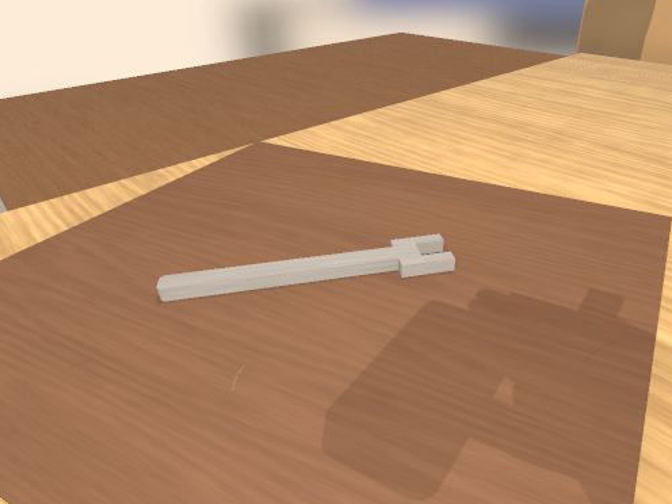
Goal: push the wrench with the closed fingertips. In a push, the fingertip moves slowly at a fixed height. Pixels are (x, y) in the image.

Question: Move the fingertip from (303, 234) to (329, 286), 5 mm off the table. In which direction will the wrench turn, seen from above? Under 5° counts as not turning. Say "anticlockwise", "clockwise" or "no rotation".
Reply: anticlockwise
